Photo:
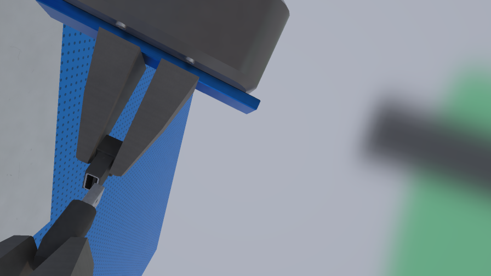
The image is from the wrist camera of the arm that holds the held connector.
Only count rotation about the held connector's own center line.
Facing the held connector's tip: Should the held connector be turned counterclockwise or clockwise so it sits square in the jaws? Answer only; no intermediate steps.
Clockwise
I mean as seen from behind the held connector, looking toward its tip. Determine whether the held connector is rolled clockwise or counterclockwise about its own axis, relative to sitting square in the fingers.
Clockwise
